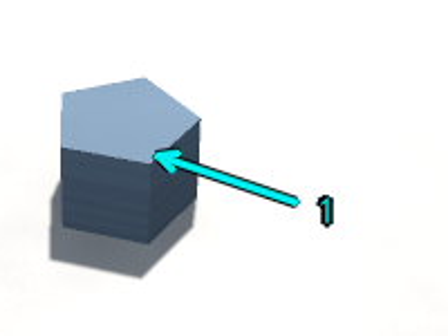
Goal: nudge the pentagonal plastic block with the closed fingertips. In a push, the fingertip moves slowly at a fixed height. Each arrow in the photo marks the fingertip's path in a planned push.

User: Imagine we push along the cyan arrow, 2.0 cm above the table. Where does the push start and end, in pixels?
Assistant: From (295, 202) to (158, 155)

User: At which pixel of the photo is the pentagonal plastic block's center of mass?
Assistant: (123, 159)

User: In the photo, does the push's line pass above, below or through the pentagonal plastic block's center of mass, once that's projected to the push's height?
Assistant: Through it

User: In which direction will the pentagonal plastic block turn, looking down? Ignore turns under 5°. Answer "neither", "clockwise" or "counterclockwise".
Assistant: neither
